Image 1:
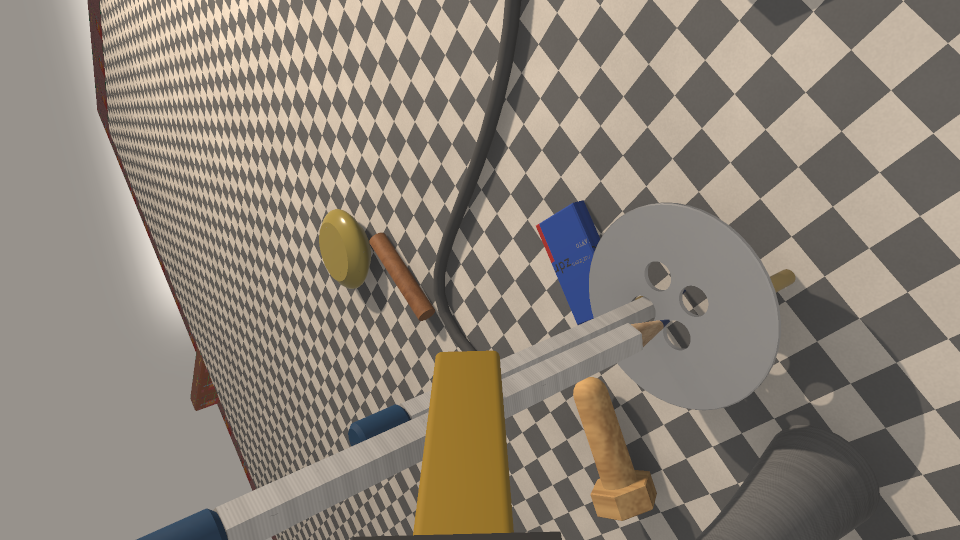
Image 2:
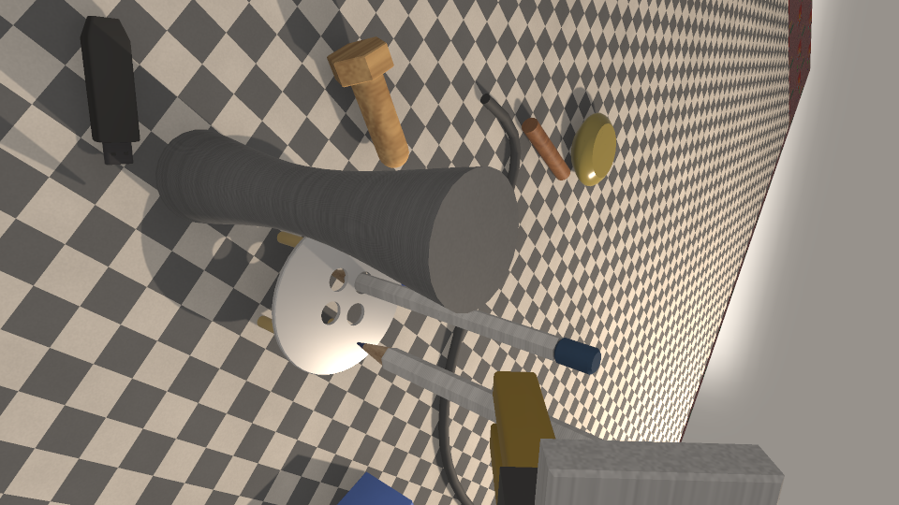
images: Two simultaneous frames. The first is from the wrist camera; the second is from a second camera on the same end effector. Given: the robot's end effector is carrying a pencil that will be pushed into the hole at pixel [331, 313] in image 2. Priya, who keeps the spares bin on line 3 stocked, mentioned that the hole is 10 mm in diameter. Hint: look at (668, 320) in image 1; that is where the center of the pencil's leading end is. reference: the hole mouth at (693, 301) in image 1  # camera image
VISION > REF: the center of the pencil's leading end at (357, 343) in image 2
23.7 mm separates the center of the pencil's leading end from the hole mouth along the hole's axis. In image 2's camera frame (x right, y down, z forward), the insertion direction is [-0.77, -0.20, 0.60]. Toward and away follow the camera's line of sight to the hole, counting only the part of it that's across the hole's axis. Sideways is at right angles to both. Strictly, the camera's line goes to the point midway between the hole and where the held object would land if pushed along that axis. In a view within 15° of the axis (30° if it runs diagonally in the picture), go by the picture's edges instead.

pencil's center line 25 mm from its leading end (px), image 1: (610, 348)
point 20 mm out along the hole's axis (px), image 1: (654, 320)
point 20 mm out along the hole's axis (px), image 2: (364, 326)
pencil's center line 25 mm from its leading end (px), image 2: (405, 365)
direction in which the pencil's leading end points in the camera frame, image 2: [-0.77, -0.22, 0.60]
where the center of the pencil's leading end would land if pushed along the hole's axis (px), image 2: (317, 325)
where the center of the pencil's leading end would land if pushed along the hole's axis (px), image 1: (715, 297)

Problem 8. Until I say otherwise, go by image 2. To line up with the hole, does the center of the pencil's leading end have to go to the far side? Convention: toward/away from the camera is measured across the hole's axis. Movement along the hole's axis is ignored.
yes

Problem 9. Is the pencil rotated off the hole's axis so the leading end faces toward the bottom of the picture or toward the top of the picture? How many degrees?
1 degree up
